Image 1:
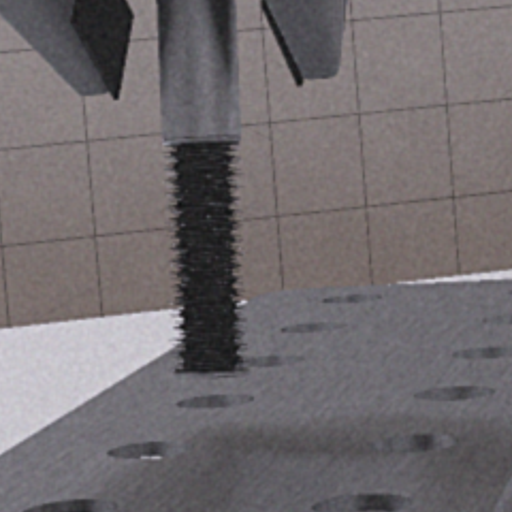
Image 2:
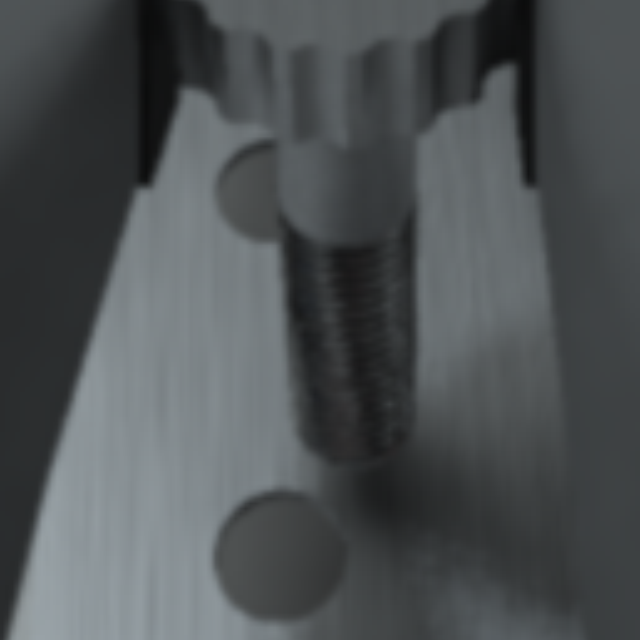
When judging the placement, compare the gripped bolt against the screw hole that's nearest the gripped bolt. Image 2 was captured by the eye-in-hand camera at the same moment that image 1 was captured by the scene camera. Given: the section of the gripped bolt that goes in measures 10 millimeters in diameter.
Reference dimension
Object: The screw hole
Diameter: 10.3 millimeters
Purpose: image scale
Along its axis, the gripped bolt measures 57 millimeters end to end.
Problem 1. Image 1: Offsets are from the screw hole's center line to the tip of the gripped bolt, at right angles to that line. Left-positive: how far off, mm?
-8.0 mm

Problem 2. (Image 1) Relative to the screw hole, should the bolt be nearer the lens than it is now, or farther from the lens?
Nearer

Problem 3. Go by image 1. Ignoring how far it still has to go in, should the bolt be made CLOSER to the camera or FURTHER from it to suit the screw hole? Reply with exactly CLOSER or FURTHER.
CLOSER

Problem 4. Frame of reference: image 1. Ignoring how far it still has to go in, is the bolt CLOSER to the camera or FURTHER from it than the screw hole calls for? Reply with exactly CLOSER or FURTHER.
FURTHER

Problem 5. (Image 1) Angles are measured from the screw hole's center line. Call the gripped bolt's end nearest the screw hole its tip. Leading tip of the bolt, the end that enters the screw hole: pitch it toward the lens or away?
Away

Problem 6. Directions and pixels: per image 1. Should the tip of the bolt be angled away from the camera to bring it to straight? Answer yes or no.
yes

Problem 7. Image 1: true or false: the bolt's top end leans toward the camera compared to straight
false

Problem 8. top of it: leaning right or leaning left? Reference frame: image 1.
right

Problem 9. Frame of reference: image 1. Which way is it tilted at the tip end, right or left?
left

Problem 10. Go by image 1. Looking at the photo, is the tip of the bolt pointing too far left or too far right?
It's pointing too far left.
